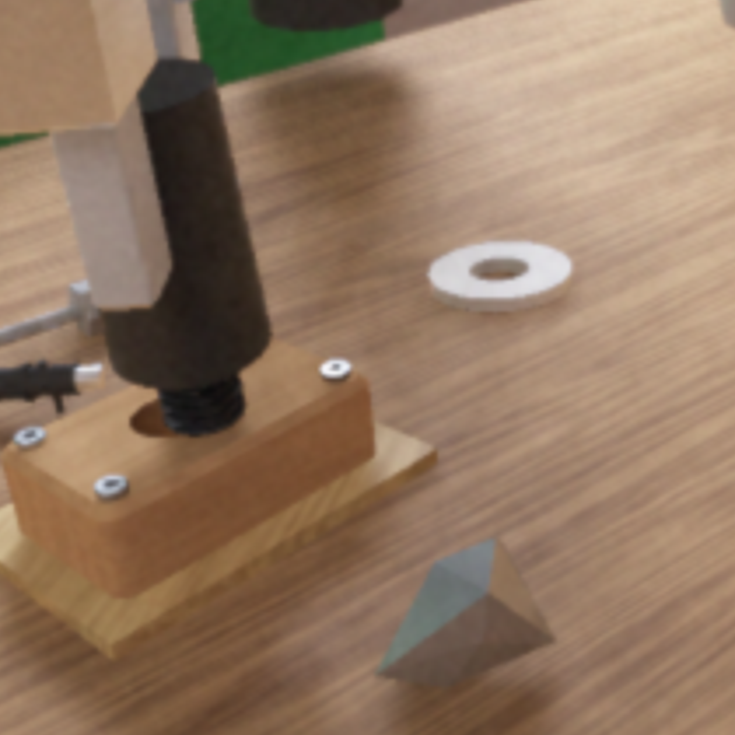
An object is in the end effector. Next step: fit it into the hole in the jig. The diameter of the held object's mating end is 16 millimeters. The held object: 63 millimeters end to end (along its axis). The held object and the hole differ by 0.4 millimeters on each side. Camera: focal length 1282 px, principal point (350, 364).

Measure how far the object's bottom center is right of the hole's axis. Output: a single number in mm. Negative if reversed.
5.8
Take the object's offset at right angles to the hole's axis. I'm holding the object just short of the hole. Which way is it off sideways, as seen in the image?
Right.
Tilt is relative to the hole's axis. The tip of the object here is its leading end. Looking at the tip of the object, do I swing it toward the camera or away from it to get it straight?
Toward
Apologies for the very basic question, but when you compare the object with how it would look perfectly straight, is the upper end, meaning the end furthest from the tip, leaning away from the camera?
No
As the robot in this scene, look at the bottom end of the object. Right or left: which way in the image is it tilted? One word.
right
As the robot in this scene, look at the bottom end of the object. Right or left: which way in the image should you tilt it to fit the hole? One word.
left
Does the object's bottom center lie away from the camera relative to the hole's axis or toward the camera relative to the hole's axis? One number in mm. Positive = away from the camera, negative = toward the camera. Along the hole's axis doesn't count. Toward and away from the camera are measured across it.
-3.2
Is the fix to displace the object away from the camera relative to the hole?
Yes
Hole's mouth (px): (173, 415)
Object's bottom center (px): (205, 413)
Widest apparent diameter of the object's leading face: 79 px
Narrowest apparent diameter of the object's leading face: 43 px
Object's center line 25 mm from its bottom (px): (180, 296)
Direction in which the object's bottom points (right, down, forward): [0.11, 0.84, 0.54]
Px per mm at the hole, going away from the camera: 2.5
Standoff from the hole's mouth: 0.9 mm
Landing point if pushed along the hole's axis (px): (206, 417)
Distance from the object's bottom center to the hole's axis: 6.6 mm
